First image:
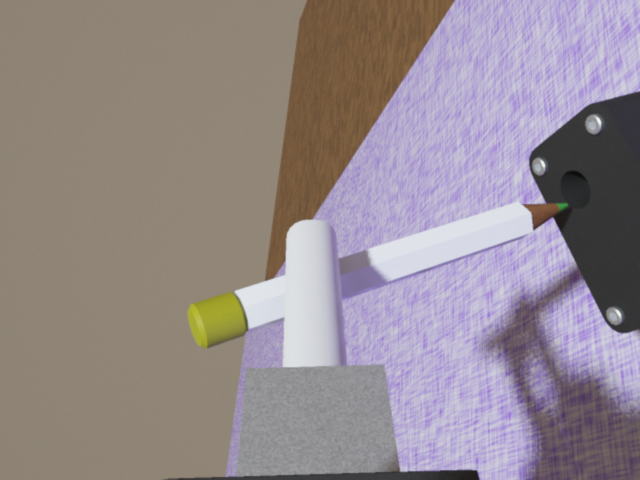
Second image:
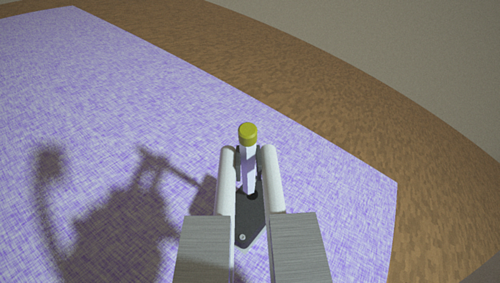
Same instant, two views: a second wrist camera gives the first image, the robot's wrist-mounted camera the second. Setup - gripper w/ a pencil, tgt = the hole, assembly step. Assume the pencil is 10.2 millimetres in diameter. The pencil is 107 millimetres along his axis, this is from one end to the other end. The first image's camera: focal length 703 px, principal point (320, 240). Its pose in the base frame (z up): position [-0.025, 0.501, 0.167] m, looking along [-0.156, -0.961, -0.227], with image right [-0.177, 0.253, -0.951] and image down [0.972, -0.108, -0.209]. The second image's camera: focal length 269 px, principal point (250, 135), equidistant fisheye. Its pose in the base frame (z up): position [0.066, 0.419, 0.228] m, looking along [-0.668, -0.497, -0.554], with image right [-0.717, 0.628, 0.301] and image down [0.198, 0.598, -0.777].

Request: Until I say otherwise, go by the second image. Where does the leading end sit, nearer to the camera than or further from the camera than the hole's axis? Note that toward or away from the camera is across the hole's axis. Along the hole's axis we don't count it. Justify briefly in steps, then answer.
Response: The second image: leading end at (249, 195), hole at (252, 194)
The first image: leading end at (566, 205), hole at (575, 189)
Let g be the gap along the axis, d the offset away from the second image's camera, and s the offset to the right in the second image
s ≈ -2.6 mm
In the second image it looks -0.6 mm out along the axis: 0.31 g + 0.95 d + 0.02 s = -0.6
In the first image it looks 3.3 mm out along the axis: 0.73 g + 0.52 d - 0.44 s = 3.3
Solving: g = 4.4 mm, d = -2.0 mm
So: nearer

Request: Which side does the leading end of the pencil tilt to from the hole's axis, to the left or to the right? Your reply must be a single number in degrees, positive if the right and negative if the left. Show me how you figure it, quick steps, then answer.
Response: Leading end at (249, 195)
50 mm back along its center line: (248, 172)
If it were straight, that would be at (248, 172)
The difference has a component of 0.0 px to the right
At about 1.44 px/mm, that's 0.0 / 1.44 = 0.0 mm
Its rear end leans asin(0.0 / 50) = 0° that way
So: 0

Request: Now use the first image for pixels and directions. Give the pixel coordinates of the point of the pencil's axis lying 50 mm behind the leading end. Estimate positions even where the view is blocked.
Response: (414, 255)

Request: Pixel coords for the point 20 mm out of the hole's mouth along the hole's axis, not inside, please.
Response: (519, 207)

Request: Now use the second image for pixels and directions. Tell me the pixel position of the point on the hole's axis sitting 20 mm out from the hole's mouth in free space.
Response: (252, 186)

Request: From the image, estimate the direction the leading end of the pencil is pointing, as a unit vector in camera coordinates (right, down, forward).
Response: [0.00, 0.51, 0.86]

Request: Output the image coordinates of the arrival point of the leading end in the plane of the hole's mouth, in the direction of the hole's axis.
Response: (249, 196)

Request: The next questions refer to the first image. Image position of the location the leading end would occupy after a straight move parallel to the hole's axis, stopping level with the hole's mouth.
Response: (578, 201)
